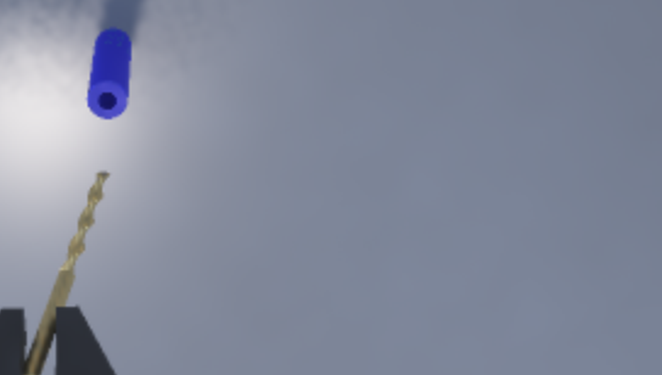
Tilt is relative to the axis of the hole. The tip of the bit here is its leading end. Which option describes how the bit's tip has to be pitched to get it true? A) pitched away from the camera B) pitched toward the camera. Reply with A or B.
A
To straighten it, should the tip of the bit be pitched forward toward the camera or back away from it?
The tip should be pitched back away from the camera.
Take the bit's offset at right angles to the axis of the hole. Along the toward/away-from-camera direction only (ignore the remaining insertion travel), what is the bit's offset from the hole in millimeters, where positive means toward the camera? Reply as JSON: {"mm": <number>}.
{"mm": -2.1}
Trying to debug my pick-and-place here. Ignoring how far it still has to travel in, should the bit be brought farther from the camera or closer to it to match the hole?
Closer
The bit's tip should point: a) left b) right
a
